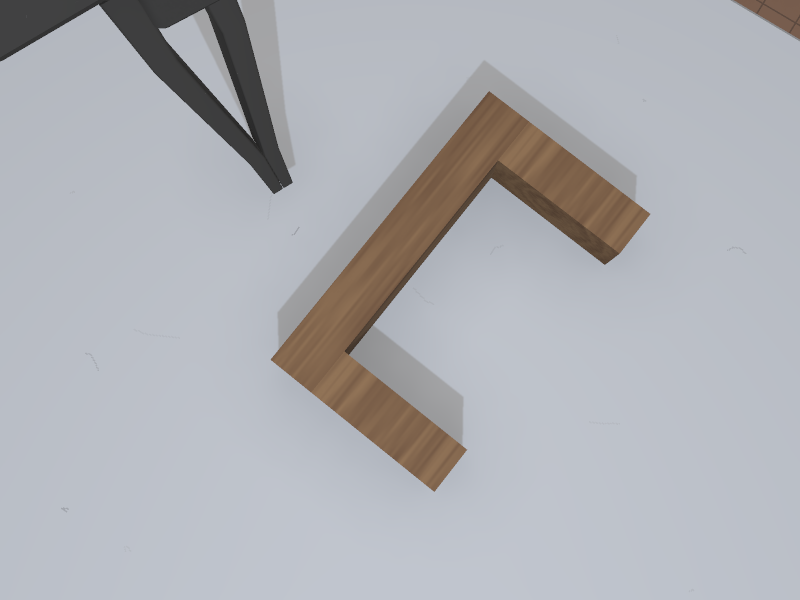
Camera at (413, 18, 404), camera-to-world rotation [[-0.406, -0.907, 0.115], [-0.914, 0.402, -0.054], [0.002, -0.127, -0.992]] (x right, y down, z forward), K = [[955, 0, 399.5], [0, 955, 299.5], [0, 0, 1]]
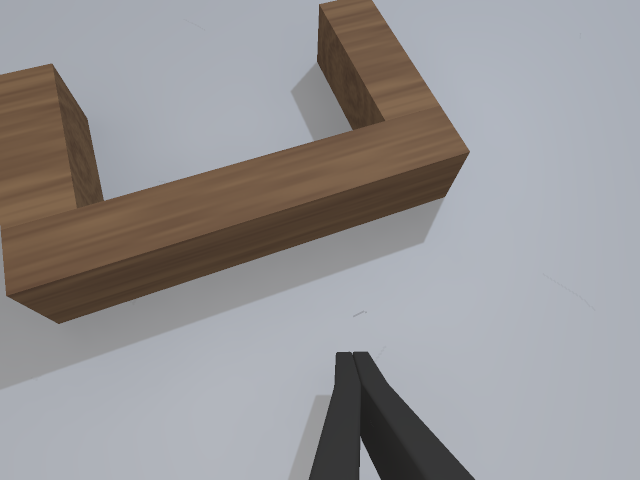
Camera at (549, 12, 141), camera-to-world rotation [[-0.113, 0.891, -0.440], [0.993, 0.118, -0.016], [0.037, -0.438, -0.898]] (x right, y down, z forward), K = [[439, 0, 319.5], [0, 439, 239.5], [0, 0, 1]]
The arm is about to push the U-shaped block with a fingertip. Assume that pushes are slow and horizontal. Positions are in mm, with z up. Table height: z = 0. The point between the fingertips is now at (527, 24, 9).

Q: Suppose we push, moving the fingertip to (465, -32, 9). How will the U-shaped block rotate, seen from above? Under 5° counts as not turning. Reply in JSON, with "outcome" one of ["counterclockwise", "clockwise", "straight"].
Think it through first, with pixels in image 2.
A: The push goes from (352, 377) to (208, 177).
In image 2, it goes mostly up.
The center of mass is at (239, 165). Projected to the push's height, it's at (240, 173).
The push's line passes left of the center of mass.
Pushing up, left of the center of mass, turns it clockwise.
Answer: {"outcome": "clockwise"}

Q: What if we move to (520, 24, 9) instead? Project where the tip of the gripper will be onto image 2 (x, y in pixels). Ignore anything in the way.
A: (353, 353)

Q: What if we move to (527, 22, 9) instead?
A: (347, 376)
